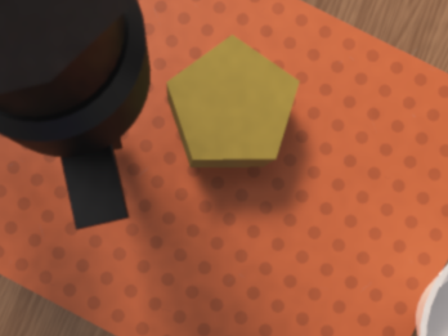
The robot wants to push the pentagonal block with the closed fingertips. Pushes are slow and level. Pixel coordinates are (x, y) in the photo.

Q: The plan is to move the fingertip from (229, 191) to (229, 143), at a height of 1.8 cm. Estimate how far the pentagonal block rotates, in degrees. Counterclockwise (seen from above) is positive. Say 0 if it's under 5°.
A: 0
